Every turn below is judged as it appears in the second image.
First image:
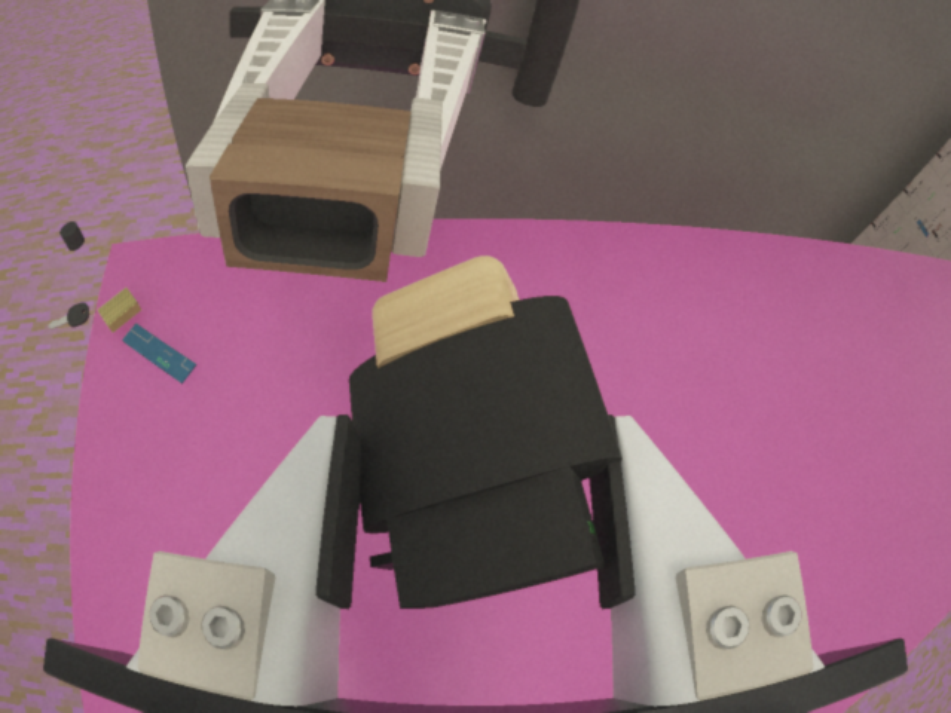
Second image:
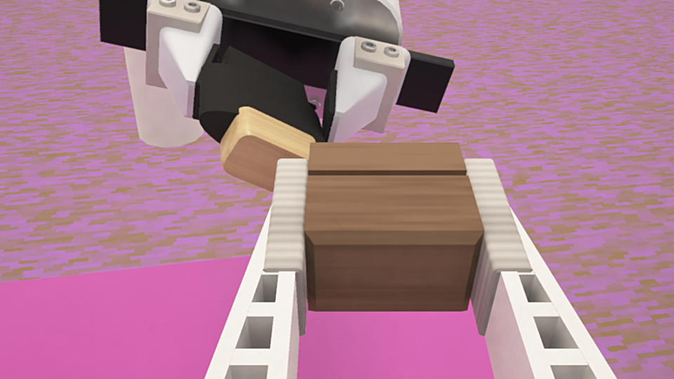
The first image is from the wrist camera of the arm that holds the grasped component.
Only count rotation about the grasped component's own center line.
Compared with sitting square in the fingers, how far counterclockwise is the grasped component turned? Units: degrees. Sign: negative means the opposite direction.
-21.1
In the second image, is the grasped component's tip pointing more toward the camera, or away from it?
Toward
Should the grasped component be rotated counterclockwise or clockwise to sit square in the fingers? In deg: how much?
Counterclockwise, 21.1°
